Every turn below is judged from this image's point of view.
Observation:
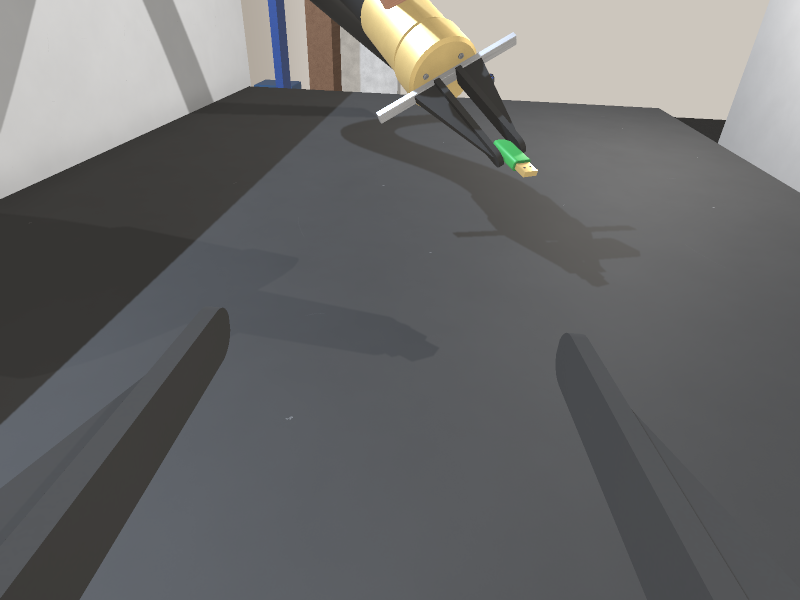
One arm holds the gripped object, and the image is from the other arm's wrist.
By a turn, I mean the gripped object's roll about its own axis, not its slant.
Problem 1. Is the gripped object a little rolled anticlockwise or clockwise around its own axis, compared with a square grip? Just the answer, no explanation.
clockwise
